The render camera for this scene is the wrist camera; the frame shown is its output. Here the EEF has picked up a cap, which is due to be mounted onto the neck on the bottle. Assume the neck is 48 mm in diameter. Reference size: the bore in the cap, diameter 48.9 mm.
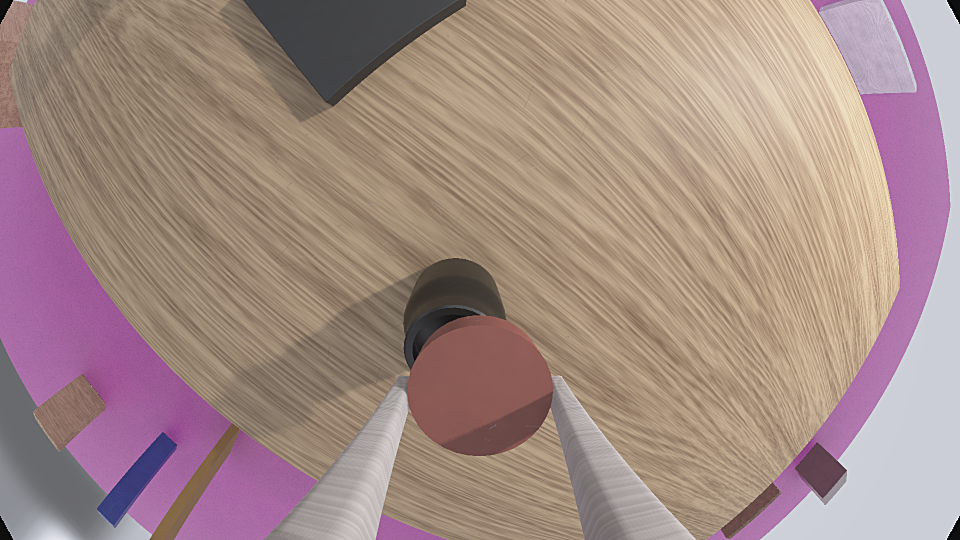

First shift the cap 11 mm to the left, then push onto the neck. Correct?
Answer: No. Swing the cap's rear end 12° further from the camera, pivoting on its leading end. Then make that move, and push it straight on.
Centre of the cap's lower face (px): (479, 377)
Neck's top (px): (453, 352)
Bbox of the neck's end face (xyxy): [405, 307, 502, 391]
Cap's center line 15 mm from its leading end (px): (480, 392)
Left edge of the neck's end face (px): (405, 353)
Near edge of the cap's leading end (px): (478, 315)
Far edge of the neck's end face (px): (455, 391)
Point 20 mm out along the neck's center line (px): (453, 375)
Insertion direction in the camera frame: [-0.05, -0.27, 0.96]
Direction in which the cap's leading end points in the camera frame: [-0.02, -0.05, 1.00]
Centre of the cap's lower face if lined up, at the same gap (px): (453, 378)
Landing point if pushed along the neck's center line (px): (476, 352)
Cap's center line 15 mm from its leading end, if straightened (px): (481, 399)
